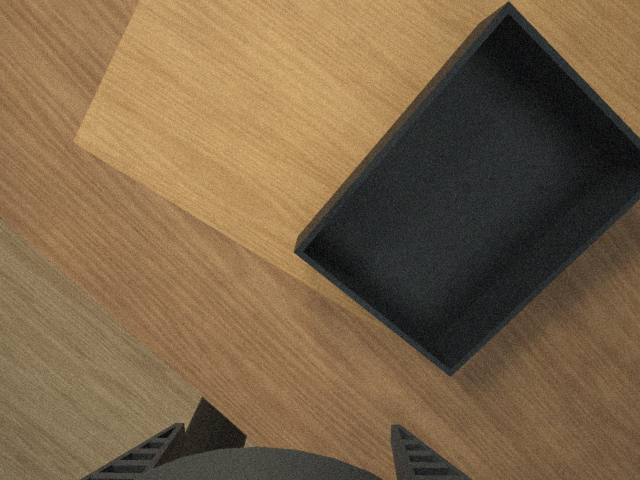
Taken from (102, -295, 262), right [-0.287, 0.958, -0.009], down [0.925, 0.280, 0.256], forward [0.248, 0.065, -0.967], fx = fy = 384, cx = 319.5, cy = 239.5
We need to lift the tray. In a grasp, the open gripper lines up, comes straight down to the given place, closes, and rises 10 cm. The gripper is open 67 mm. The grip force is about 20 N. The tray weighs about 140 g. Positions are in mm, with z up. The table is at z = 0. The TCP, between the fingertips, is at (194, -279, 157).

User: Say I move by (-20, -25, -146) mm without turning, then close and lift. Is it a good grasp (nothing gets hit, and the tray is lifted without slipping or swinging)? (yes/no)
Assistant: yes

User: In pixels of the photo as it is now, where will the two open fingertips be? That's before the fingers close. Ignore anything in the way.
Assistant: (229, 239) and (328, 239)

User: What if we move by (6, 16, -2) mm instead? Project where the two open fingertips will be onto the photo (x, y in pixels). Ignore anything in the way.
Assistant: (228, 453) and (427, 454)

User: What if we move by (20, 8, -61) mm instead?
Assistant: (236, 376) and (371, 376)
